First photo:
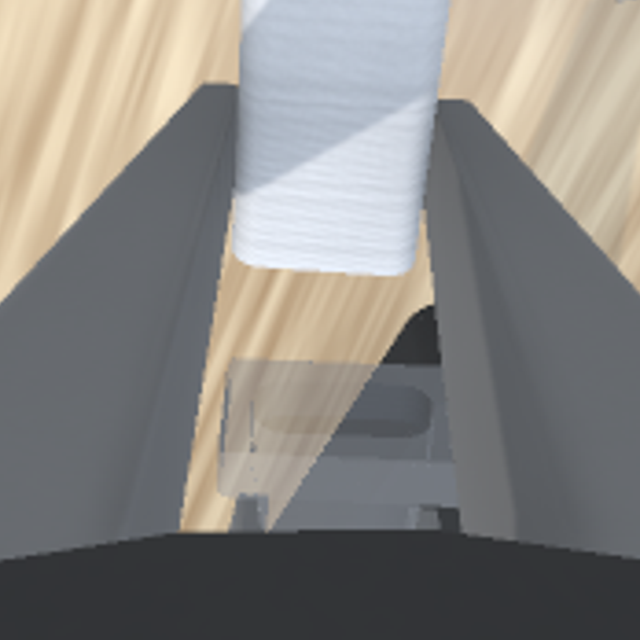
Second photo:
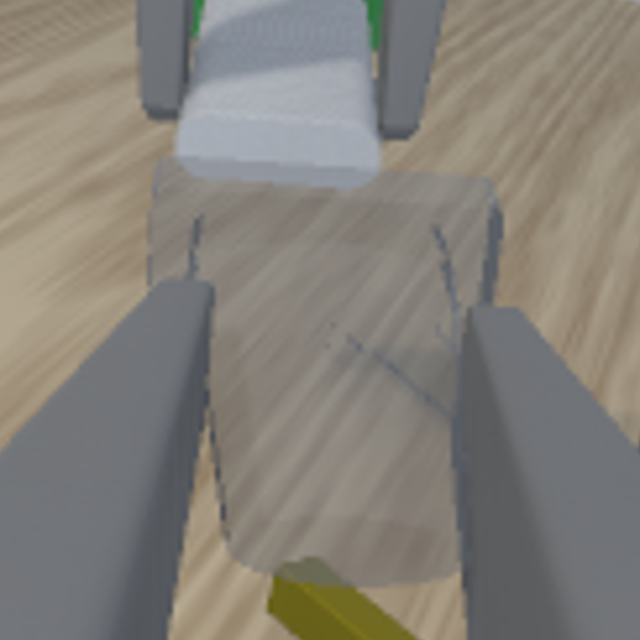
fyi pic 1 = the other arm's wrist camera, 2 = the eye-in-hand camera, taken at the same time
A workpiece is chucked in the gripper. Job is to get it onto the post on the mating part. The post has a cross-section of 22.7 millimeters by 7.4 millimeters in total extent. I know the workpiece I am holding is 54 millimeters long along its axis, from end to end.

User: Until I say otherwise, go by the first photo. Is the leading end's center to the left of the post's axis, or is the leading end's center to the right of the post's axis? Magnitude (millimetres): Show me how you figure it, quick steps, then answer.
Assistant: Leading end at (343,408), post at (323,250)
Gap along the axis ≈ 26.9 mm
Pushed straight on, it lands at (359,256)
Its miss has a component of 36.0 px to the right
Scale that way ≈ 8.11 px/mm
Offset = 36.0 / 8.11 = 4.4 mm
So: 4.4 mm right
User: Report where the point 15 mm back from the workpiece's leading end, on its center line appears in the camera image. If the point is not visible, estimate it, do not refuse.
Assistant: (339,482)
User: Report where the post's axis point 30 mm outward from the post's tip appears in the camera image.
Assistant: (308,418)
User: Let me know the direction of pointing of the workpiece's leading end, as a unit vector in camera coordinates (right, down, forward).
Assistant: [0.03, -0.85, -0.53]
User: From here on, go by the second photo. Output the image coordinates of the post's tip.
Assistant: (278,152)
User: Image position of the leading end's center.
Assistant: (318,245)
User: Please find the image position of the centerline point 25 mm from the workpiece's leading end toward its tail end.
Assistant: (330,363)
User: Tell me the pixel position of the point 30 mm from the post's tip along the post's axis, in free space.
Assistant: (271,259)
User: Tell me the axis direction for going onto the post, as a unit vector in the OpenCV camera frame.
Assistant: [-0.01, -0.36, 0.93]
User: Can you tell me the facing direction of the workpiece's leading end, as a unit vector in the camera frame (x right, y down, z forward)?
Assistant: [-0.04, -0.37, 0.93]
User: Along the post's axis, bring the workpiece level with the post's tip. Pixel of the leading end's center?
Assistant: (318,151)
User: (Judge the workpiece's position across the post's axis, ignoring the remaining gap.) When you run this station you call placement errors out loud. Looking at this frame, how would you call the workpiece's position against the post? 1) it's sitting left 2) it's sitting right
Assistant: 2
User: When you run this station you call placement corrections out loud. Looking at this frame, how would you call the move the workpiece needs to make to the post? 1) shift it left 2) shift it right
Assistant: 1
